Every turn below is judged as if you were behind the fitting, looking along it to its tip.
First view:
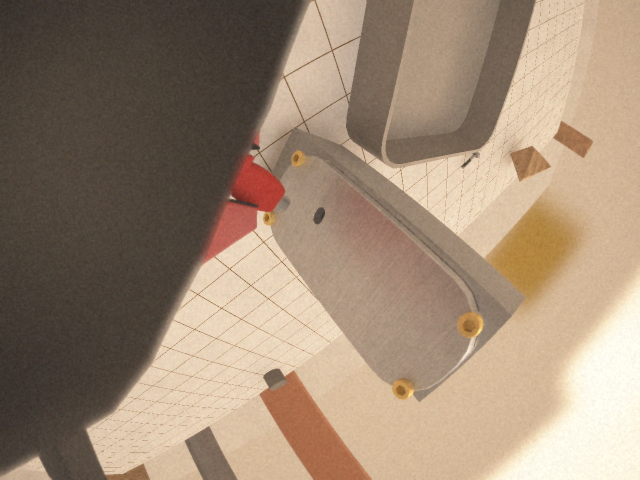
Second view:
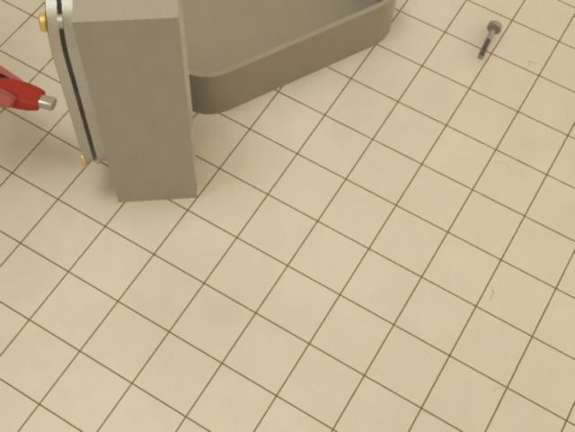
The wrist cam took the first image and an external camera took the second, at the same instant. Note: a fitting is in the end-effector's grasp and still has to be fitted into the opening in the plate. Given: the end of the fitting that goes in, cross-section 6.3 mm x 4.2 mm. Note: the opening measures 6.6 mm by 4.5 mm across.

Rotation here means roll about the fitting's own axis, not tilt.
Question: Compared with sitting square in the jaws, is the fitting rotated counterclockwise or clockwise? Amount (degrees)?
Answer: 33° clockwise

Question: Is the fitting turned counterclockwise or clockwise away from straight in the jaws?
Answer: clockwise
